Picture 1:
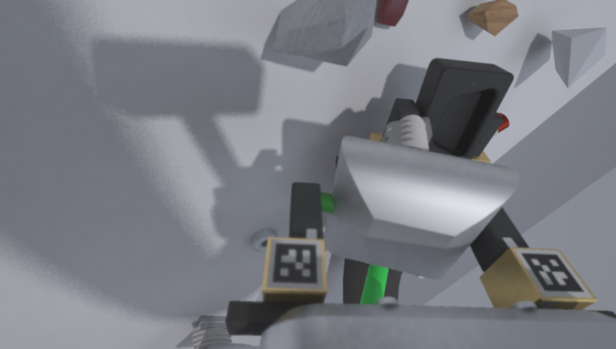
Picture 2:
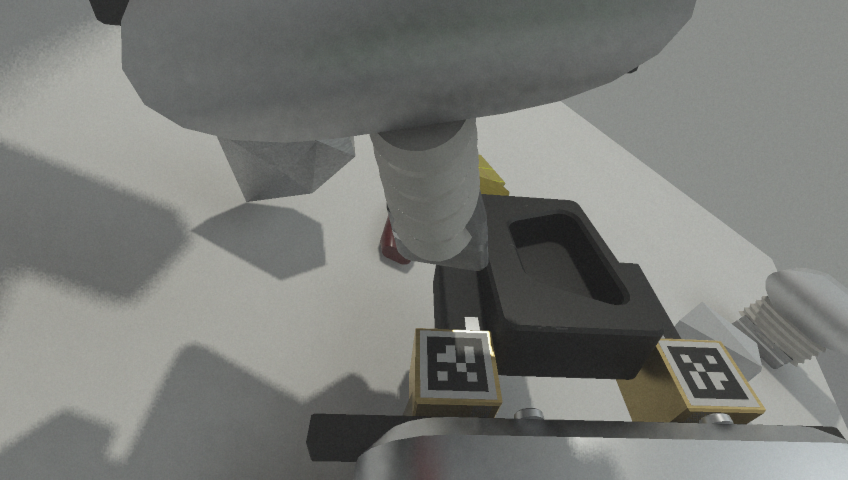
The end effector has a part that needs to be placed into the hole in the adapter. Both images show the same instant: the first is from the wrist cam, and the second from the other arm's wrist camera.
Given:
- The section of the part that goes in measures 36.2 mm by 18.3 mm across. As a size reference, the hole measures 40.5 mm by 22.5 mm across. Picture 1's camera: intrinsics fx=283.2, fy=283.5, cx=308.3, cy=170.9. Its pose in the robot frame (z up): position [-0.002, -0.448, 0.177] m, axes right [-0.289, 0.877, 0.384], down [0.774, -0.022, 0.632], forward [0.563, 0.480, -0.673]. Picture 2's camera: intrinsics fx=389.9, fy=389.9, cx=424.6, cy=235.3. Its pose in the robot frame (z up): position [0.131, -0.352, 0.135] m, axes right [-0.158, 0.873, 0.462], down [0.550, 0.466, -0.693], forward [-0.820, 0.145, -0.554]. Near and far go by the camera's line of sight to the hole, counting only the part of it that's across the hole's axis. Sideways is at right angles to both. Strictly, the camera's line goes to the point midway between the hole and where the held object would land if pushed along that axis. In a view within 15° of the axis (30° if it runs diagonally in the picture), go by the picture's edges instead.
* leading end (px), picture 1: (399, 143)
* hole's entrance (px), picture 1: (460, 125)
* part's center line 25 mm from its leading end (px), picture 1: (400, 176)
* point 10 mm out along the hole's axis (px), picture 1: (469, 134)
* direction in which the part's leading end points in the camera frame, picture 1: [0.22, -0.65, 0.72]
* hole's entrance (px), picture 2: (557, 247)
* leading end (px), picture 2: (437, 220)
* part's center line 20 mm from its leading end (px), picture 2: (426, 143)
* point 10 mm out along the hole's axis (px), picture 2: (569, 216)
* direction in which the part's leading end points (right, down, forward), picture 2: [0.14, 0.73, 0.66]
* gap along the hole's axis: 11.3 mm
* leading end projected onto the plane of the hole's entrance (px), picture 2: (432, 258)
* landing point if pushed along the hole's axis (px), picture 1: (393, 133)
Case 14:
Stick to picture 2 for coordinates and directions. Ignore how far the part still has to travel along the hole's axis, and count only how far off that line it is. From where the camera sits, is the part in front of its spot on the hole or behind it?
in front
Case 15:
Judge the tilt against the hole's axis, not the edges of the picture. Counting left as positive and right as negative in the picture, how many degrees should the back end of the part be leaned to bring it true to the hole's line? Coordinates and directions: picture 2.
-10°
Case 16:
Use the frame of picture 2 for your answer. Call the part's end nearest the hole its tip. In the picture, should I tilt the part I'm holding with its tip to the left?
Yes
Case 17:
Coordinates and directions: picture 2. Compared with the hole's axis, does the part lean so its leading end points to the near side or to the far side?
far side
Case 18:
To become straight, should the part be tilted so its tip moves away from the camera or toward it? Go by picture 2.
It should be tilted so its tip moves toward the camera.
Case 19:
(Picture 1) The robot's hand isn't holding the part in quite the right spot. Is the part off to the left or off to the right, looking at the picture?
It's off to the left.
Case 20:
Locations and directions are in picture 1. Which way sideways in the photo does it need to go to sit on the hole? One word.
right
